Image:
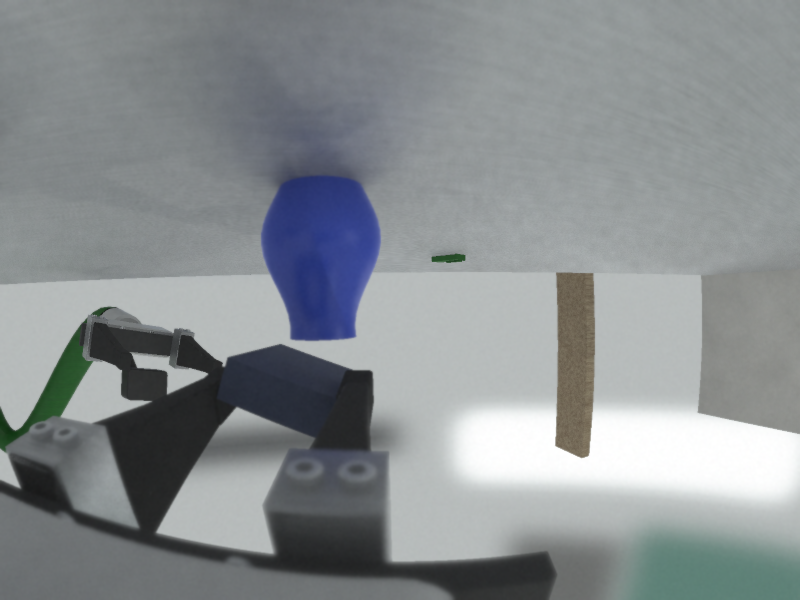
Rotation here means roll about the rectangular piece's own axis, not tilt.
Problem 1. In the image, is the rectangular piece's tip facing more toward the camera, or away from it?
Away
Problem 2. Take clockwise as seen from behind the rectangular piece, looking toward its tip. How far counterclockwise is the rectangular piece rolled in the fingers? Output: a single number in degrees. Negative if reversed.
-18.8
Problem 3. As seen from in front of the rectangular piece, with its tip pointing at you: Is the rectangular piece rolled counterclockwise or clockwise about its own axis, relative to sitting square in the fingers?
Counterclockwise
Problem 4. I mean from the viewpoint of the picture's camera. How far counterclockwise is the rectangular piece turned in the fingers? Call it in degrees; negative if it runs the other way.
-18.8
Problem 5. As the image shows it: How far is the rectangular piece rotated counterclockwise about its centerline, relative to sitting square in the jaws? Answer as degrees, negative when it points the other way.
-18.8
